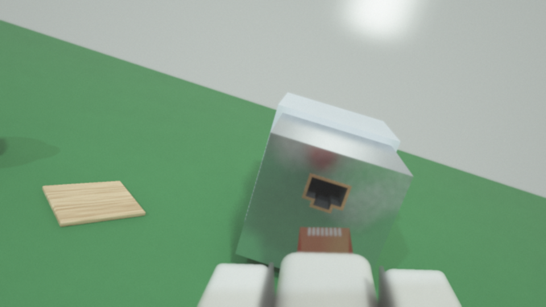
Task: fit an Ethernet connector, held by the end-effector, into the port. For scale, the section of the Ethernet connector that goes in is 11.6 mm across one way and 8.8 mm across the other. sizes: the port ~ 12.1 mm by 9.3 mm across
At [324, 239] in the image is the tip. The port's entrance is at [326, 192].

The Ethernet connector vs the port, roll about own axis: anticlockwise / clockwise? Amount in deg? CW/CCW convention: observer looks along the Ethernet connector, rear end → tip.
anticlockwise, 19°
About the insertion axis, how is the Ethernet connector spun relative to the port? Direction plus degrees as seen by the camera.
CCW 19°
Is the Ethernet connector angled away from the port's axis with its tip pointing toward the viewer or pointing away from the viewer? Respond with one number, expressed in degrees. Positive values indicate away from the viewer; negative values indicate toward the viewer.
-2
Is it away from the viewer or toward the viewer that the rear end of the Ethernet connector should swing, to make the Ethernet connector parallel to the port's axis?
toward
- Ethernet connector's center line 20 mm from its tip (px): [325, 295]
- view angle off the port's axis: 22°
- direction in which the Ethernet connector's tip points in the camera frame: [0.14, -0.31, 0.94]
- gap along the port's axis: 33 mm
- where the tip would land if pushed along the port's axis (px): [323, 189]
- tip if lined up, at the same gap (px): [328, 243]
